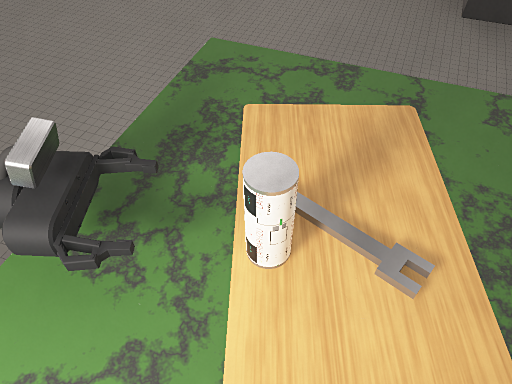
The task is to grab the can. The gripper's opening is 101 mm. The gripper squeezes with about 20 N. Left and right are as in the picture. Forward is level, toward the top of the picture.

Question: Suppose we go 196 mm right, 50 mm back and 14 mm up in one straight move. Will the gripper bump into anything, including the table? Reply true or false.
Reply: true
